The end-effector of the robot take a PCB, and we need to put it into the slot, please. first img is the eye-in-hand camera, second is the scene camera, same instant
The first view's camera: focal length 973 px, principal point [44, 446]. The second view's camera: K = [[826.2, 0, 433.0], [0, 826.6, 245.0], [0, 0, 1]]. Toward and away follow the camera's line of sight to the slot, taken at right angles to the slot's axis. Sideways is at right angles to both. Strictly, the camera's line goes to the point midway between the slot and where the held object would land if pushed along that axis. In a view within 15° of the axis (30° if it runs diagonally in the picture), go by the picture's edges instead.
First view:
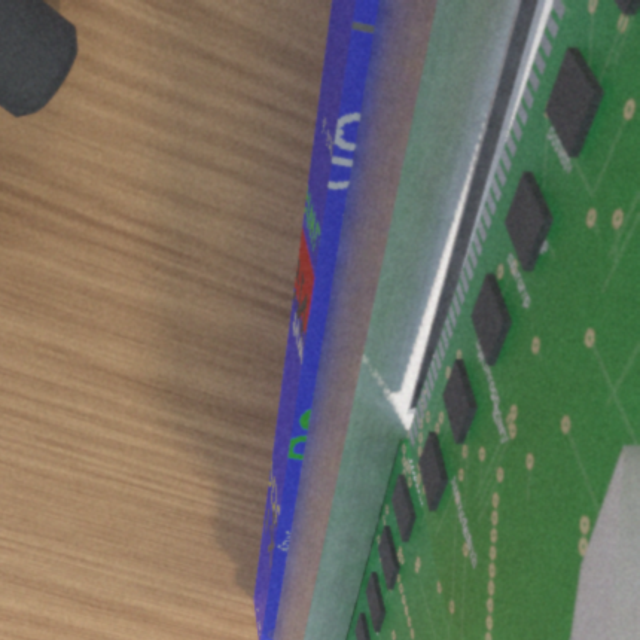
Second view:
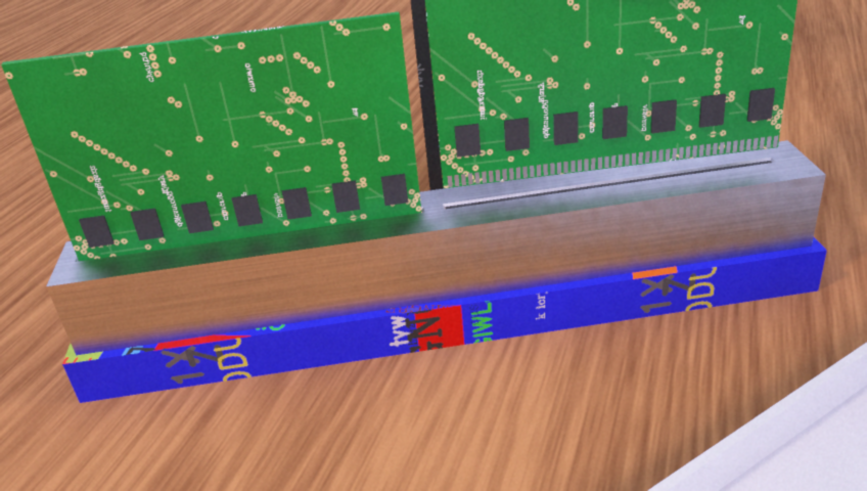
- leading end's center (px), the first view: [507, 153]
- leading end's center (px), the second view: [611, 167]
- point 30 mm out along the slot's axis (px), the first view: [575, 281]
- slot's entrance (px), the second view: [610, 182]
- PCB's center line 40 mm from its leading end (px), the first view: [608, 386]
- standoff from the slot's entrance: 5.3 mm
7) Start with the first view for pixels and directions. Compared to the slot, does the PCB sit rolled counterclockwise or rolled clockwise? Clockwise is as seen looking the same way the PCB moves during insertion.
clockwise
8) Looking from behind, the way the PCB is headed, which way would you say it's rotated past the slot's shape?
Clockwise.
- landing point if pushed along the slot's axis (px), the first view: [495, 130]
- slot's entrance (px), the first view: [495, 130]
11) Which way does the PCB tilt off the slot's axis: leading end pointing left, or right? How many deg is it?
right, 2°
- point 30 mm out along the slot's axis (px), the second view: [614, 88]
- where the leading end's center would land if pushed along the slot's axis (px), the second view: [610, 183]
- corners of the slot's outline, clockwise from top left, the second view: [452, 203], [763, 159], [766, 162], [453, 207]
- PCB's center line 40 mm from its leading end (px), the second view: [613, 32]
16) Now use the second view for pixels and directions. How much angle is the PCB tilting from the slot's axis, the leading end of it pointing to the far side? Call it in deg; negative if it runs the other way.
-2
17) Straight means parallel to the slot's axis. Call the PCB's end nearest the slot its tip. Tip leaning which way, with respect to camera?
Toward the camera.
